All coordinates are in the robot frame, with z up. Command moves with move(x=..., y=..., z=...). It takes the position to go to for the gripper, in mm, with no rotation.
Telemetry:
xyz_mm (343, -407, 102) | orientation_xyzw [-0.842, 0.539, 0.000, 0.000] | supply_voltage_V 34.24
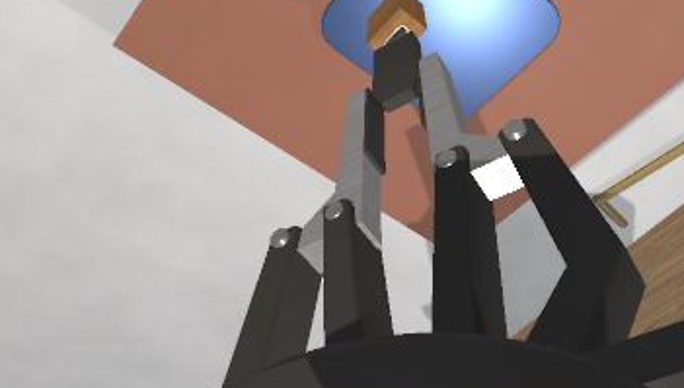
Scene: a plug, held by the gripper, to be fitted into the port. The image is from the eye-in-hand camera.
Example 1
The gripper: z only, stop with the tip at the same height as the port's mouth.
move(x=343, y=-407, z=101)
